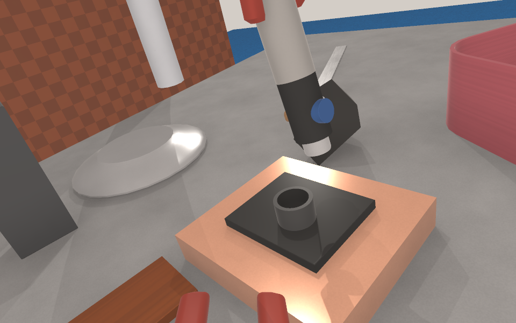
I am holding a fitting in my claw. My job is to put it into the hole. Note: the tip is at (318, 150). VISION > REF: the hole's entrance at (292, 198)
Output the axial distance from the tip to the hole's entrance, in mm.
12.2 mm
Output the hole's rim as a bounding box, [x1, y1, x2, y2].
[277, 188, 308, 208]
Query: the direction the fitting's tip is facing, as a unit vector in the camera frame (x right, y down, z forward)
[0.34, 0.88, 0.34]
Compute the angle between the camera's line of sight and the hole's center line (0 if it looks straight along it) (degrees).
54°
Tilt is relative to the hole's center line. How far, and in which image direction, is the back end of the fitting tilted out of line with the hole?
8° to the left
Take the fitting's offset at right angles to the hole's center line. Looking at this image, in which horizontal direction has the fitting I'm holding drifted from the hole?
To the right.
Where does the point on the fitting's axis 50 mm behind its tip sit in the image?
(285, 45)
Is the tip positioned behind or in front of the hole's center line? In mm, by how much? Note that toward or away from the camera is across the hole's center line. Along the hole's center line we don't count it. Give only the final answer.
Behind, 17.3 mm
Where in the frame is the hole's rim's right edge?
(308, 195)
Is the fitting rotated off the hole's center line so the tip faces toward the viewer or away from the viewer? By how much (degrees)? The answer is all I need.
Toward, 8°
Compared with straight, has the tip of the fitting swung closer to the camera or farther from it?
closer
